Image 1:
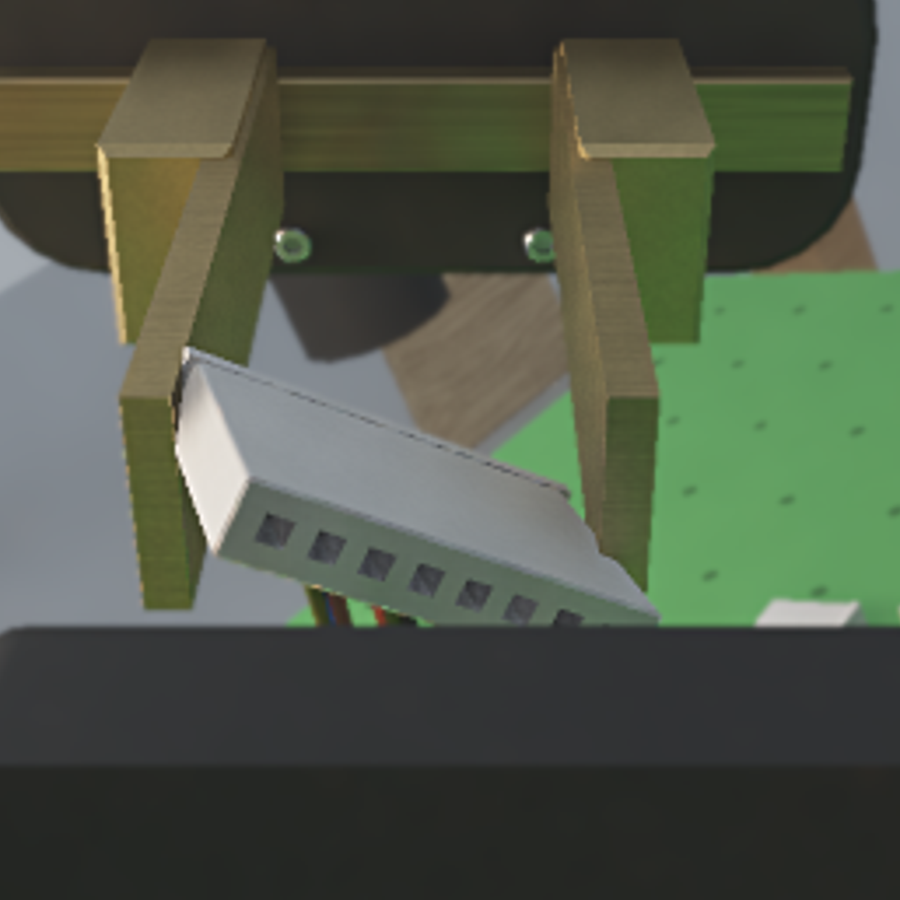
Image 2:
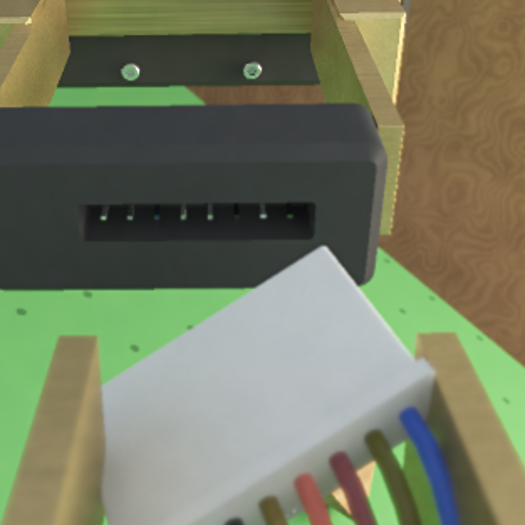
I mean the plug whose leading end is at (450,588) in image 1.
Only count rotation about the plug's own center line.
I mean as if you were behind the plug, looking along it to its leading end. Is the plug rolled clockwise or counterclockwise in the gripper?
Counterclockwise
